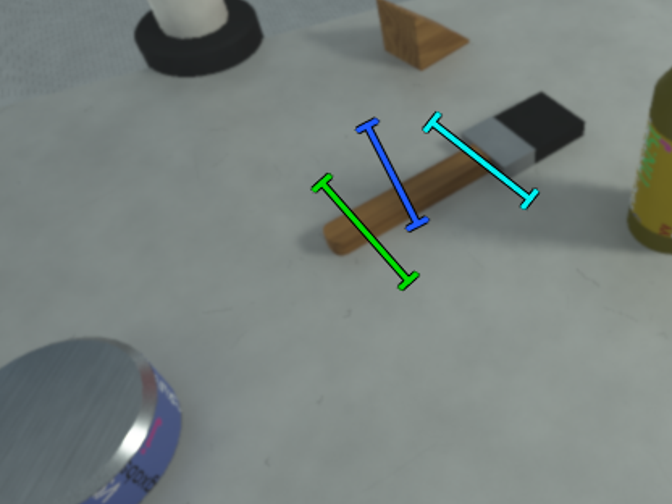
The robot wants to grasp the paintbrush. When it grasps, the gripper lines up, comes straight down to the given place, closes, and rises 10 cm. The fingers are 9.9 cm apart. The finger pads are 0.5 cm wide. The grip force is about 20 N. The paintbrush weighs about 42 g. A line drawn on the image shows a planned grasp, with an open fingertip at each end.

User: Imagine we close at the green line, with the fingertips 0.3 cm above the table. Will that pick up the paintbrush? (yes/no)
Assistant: yes
